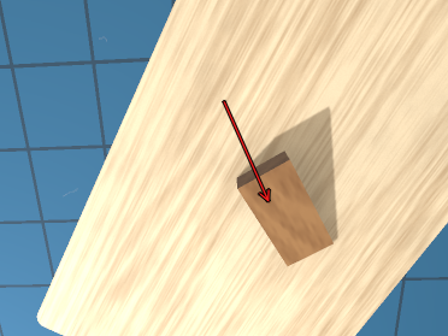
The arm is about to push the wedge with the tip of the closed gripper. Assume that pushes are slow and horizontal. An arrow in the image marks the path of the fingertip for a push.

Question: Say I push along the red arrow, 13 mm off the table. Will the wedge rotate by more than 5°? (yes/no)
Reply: yes
